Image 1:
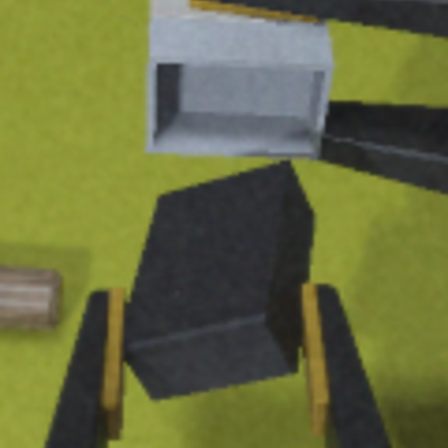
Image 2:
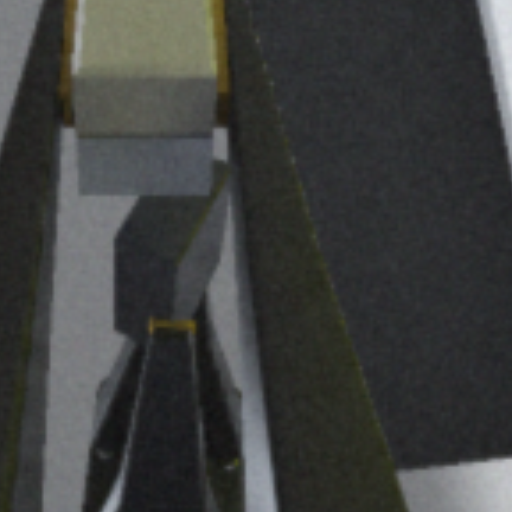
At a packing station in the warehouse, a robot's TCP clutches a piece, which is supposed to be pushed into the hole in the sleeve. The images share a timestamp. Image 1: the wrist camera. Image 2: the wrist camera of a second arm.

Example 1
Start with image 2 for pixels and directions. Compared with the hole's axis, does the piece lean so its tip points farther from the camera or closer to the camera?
closer
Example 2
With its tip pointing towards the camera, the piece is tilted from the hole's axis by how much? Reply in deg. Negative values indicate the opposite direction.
9
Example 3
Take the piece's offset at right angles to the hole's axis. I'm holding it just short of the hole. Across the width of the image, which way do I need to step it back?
To the left.
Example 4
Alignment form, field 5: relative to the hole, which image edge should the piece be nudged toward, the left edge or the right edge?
Left edge
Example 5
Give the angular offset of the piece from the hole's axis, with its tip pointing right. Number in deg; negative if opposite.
1
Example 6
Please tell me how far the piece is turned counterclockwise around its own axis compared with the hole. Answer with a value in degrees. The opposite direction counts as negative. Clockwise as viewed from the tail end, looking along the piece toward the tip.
28
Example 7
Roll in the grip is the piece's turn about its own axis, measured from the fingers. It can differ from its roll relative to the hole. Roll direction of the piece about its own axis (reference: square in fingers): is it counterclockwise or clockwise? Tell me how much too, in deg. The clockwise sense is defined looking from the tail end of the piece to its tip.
counterclockwise, 23°
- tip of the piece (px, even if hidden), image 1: (237, 203)
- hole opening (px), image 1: (236, 110)
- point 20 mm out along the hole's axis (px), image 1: (240, 187)
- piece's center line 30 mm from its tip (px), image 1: (210, 338)
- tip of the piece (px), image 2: (175, 198)
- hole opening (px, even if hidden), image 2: (144, 123)
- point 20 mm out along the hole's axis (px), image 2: (144, 208)
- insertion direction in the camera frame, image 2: [0.00, -0.78, -0.63]
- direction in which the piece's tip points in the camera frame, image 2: [0.02, -0.67, -0.74]
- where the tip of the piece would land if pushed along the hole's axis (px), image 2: (178, 123)
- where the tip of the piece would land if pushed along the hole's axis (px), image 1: (234, 135)
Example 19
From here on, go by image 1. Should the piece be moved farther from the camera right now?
No
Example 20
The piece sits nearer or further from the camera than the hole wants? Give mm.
Further, 5.1 mm.
